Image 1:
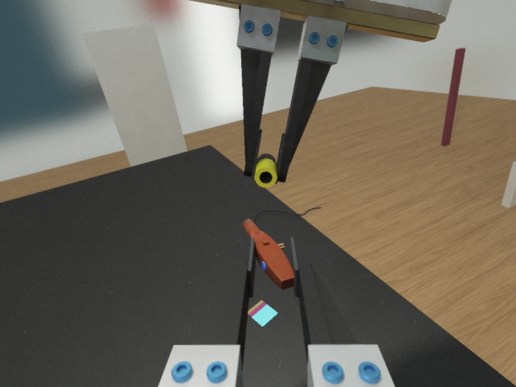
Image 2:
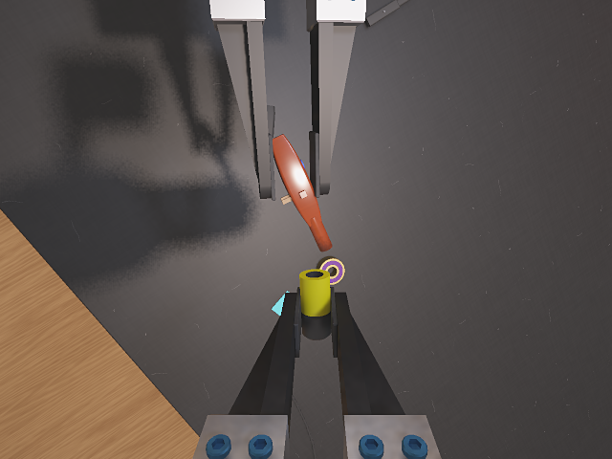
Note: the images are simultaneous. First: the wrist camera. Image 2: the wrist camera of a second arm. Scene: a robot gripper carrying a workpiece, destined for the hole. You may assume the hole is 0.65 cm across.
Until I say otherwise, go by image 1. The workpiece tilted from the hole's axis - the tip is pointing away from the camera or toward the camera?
Away
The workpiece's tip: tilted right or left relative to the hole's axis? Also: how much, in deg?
Left, 21.4 degrees
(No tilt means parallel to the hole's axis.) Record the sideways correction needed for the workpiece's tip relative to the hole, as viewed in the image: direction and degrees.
Right, 21.4°
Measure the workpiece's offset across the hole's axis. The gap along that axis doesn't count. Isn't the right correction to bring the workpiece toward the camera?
Yes
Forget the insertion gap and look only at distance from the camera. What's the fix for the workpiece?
Move it toward the camera.
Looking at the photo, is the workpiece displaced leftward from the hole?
Yes
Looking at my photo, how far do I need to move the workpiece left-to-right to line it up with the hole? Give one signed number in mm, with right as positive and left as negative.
+7 mm
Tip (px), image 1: (247, 223)
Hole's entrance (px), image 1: (265, 177)
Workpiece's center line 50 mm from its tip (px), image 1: (287, 282)
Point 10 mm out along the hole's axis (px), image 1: (265, 185)
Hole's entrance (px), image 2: (314, 274)
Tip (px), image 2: (326, 248)
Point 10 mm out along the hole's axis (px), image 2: (313, 247)
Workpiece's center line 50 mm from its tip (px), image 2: (277, 139)
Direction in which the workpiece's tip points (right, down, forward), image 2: [0.40, 0.86, 0.31]
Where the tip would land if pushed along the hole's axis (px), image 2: (326, 250)
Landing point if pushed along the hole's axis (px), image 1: (248, 222)
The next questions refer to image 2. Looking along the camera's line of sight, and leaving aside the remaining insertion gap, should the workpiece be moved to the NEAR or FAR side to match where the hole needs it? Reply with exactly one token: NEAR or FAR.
NEAR
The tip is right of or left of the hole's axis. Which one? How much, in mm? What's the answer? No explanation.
Right, 5 mm
